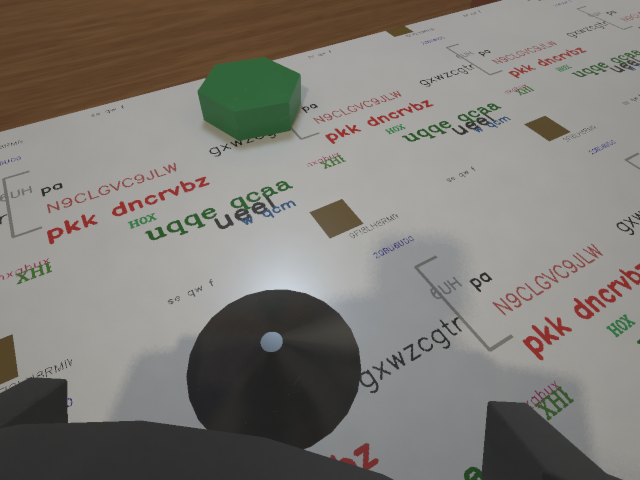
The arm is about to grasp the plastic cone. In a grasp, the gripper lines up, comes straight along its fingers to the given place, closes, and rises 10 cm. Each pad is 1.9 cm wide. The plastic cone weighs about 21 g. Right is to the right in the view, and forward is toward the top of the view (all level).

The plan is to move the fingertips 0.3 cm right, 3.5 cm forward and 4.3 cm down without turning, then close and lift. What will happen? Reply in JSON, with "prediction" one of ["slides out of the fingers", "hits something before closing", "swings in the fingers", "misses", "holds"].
{"prediction": "slides out of the fingers"}

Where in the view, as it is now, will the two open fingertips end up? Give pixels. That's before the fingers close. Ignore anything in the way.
(164, 355) and (430, 368)

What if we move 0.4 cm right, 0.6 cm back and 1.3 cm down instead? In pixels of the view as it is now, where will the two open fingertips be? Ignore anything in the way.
(100, 458) and (490, 479)

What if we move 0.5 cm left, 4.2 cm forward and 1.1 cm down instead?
(118, 292) and (424, 307)

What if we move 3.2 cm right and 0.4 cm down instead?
(207, 424) and (611, 445)

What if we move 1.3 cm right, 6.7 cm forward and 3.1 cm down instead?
(201, 266) and (449, 278)

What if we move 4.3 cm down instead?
(128, 461) and (439, 478)

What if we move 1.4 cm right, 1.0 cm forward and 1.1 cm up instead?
(126, 357) and (550, 379)
